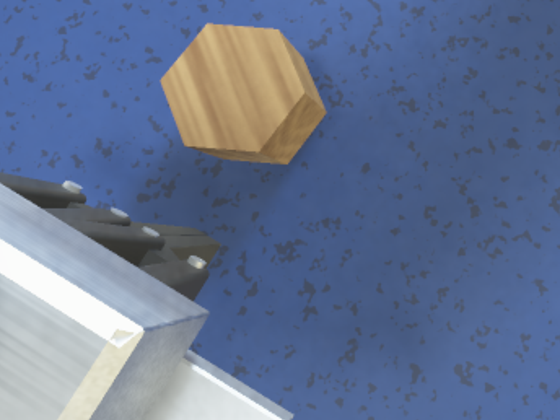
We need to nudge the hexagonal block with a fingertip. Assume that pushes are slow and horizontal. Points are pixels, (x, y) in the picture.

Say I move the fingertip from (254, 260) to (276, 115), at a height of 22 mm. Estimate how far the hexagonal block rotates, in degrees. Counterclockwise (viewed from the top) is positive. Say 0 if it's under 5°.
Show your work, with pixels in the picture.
In the picture, it goes mostly up.
The center of mass is at (249, 97). Projected to the push's height, it's at (245, 95).
The push's line passes right of the center of mass.
Pushing up, right of the center of mass, turns it counterclockwise.
Answer: 29
